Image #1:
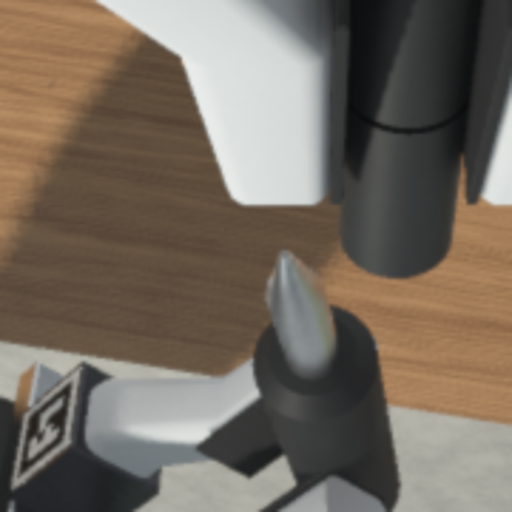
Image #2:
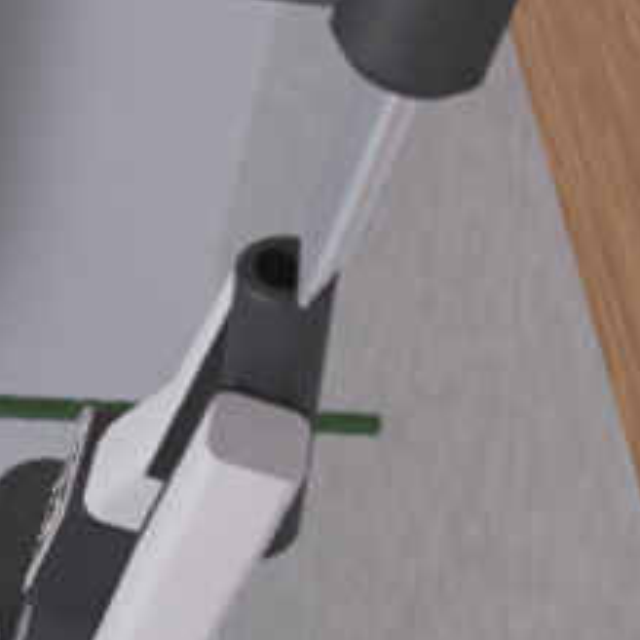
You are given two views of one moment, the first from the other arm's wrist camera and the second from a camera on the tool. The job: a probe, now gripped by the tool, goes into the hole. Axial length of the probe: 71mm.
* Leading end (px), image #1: (284, 254)
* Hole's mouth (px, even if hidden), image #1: (395, 236)
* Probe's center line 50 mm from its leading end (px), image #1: (337, 438)
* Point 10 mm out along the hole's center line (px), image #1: (390, 308)
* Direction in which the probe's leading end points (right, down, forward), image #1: [-0.11, -0.43, -0.89]
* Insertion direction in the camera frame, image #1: [0.00, -0.62, -0.78]
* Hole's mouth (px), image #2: (287, 266)
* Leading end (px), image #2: (302, 303)
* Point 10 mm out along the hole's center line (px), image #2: (298, 177)
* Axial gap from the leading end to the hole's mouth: 4.4 mm
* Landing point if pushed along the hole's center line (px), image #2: (296, 343)
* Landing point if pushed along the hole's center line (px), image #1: (283, 221)
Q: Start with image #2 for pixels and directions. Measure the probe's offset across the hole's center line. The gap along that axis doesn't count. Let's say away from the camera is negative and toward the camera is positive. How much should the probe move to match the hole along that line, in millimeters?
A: -9.3 mm
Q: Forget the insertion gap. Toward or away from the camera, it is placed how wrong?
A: Too much toward the camera
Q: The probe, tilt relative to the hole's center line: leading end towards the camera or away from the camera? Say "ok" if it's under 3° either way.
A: Towards
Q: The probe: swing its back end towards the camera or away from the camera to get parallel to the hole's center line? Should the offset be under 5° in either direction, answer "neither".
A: Towards
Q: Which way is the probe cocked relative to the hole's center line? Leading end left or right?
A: Left
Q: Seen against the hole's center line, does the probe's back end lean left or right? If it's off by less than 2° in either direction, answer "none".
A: Right
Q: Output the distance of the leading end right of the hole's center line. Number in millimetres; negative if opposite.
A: 1.7
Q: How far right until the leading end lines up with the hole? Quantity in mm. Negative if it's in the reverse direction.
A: -1.7
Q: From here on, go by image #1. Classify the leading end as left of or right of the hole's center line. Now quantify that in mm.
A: Left, 9.3 mm
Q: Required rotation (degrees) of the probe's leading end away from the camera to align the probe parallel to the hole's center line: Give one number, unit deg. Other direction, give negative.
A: 13
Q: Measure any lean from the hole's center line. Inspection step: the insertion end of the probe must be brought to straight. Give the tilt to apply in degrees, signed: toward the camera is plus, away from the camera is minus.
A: -13°
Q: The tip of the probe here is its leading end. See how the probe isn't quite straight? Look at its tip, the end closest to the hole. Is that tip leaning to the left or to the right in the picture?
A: Left
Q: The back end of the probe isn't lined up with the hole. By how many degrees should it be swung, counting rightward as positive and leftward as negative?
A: -6°
